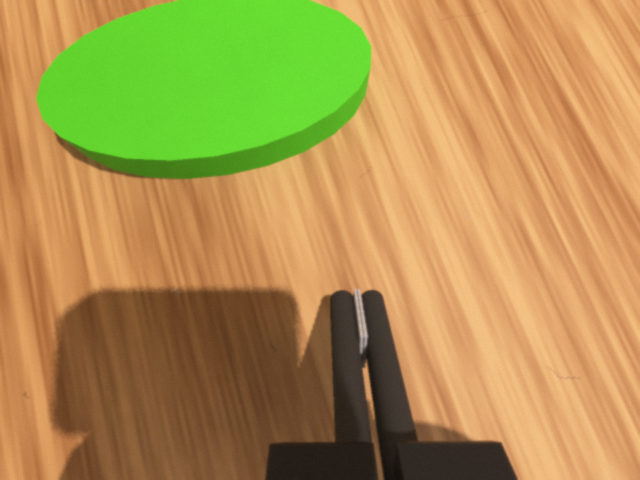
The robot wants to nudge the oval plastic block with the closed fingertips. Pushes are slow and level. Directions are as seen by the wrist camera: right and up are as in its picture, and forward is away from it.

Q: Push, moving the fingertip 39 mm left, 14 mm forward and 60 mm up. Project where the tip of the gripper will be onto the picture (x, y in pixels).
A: (232, 114)

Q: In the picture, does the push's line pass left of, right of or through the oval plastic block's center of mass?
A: Through it

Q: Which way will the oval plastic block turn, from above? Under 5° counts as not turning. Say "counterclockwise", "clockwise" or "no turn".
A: no turn

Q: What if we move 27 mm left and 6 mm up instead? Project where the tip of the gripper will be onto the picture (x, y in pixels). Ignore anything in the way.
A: (263, 284)

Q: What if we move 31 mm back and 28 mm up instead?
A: (369, 195)

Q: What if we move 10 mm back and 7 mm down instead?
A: (359, 335)
